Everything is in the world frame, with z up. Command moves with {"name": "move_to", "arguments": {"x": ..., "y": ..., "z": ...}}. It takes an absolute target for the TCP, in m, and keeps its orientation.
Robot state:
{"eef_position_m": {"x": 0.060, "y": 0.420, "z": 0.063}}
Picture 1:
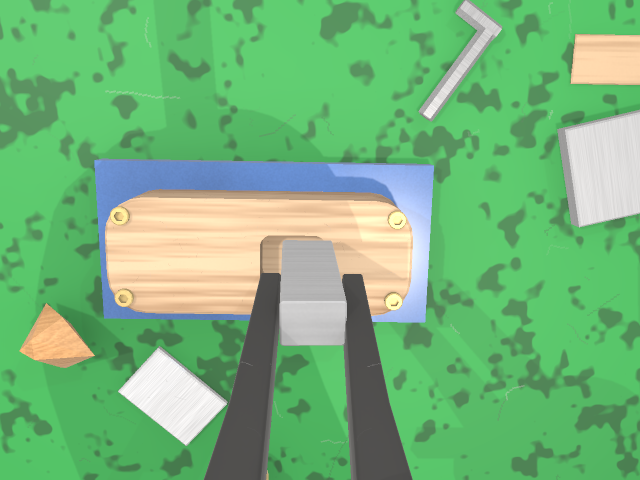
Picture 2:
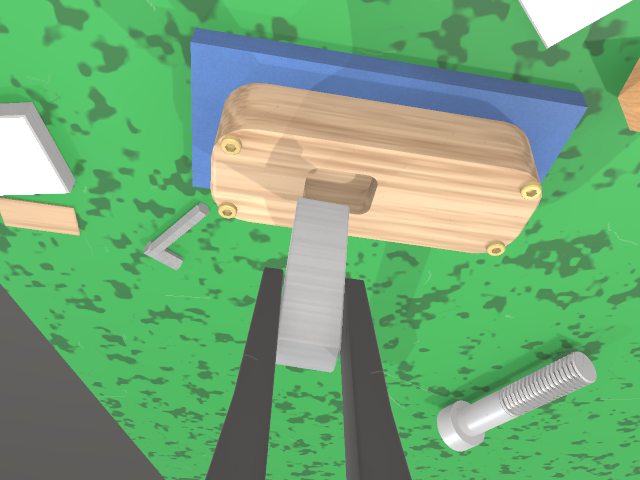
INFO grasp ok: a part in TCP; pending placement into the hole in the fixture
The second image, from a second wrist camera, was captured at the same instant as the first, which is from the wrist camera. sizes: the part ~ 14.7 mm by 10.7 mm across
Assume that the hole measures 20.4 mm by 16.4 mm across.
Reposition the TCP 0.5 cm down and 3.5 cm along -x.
{"name": "move_to", "arguments": {"x": 0.025, "y": 0.420, "z": 0.058}}
